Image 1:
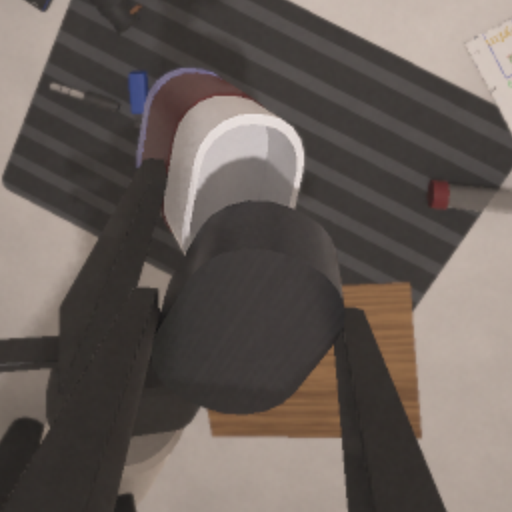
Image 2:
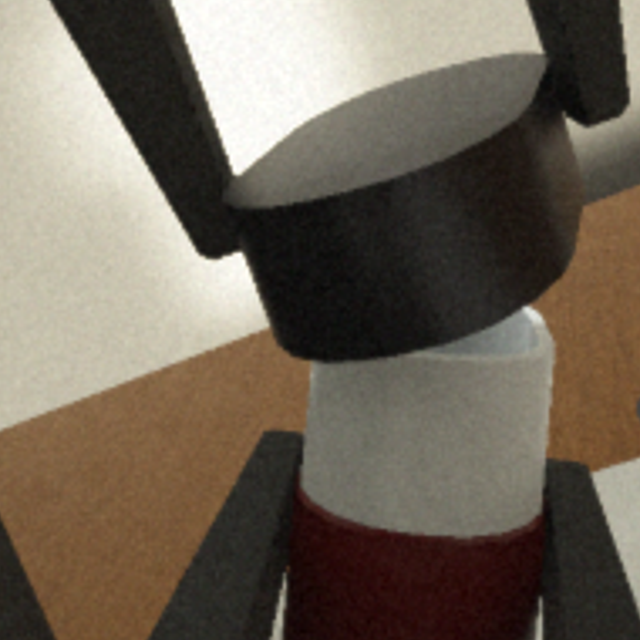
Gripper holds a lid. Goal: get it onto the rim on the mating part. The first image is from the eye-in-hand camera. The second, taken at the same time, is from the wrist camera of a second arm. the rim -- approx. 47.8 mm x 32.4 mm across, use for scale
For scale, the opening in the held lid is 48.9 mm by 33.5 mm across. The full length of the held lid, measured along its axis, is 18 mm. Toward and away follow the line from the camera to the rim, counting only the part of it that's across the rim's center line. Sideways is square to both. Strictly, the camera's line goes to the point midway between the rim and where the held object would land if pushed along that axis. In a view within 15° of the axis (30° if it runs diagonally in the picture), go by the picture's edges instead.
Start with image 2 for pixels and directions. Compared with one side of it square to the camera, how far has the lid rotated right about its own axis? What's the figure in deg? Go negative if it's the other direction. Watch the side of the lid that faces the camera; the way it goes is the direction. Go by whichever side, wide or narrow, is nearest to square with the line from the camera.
-20
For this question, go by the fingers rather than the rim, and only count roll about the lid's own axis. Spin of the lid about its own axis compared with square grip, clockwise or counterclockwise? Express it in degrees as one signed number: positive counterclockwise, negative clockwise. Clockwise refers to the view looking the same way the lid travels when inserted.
-23
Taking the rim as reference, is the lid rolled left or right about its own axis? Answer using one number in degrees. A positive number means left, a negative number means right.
14
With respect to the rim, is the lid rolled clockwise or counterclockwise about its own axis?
Clockwise
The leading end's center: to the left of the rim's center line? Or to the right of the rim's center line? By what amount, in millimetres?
Left, 0.2 mm
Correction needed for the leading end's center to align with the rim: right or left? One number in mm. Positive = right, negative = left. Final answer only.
0.2
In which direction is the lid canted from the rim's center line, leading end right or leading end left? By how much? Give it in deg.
Right, 22°
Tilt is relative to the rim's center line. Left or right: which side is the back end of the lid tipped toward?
Left
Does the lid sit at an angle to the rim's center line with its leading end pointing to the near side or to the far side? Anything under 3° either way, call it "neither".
Far side
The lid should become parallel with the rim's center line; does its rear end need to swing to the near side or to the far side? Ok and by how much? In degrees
Far side, 15°
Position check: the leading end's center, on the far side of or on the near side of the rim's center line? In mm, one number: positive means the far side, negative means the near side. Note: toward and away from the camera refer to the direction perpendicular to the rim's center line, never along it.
-17.9
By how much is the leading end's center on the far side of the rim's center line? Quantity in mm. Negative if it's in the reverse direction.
-17.9
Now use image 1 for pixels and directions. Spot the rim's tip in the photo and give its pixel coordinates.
(244, 198)
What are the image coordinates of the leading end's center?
(248, 282)
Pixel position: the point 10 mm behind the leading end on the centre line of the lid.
(246, 312)
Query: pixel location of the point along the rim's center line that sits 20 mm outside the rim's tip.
(275, 232)
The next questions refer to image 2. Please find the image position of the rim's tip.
(435, 317)
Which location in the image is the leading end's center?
(439, 249)
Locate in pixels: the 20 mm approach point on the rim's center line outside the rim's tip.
(447, 180)
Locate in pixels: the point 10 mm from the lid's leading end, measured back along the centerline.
(415, 176)
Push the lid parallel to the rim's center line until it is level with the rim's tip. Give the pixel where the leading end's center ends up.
(431, 346)
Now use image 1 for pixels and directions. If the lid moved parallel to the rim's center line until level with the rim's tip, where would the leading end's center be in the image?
(232, 258)
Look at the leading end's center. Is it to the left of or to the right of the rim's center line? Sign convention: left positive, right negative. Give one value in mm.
12.8
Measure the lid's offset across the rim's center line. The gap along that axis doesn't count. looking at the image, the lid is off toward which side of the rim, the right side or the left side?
the left side
